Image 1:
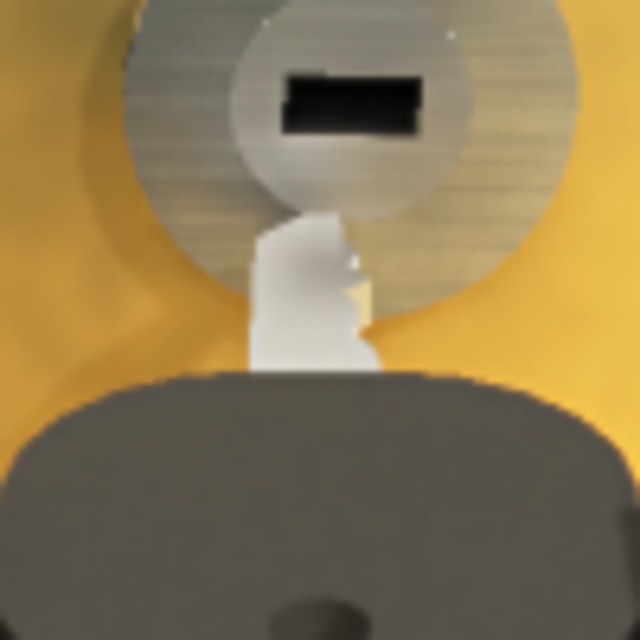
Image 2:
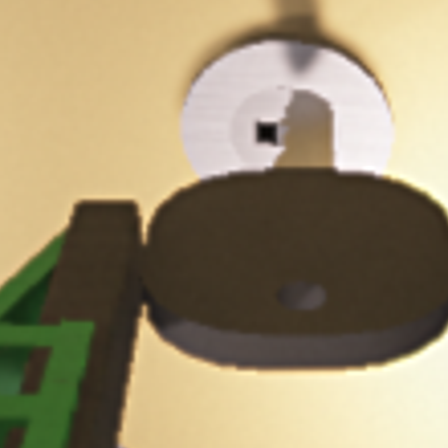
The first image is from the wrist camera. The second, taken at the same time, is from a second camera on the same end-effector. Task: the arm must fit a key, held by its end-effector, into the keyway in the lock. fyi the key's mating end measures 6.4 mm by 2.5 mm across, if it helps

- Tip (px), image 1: x=320, y=237
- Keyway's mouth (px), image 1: x=352, y=105
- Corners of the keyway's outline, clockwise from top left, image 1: x=284, y=73, x=422, y=77, x=419, y=136, x=282, y=133
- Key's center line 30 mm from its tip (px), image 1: x=320, y=540
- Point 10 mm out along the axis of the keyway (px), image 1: x=365, y=159
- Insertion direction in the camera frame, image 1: [-0.05, -0.38, 0.93]
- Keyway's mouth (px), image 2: x=286, y=134
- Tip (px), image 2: x=301, y=100
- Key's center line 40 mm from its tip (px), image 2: x=301, y=319
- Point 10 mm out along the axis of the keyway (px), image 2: x=280, y=188
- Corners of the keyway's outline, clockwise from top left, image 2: x=254, y=120, x=319, y=124, x=317, y=148, x=254, y=144
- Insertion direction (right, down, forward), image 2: [0.05, -0.59, 0.81]
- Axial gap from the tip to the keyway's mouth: 2.7 mm
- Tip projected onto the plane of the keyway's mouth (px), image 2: x=302, y=87
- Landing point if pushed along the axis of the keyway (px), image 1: x=317, y=221

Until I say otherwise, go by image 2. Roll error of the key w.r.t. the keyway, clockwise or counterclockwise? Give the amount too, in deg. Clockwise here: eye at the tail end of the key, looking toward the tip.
Counterclockwise, 2°

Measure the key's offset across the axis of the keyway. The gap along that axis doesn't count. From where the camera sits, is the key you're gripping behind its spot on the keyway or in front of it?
In front

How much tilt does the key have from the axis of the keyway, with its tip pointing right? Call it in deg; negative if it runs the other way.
-2

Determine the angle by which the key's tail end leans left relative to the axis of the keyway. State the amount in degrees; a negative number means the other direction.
-2

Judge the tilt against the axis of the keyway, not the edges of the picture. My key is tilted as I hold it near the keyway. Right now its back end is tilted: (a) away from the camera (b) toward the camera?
b

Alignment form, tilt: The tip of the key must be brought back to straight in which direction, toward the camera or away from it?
The tip must be brought back 7° toward the camera.
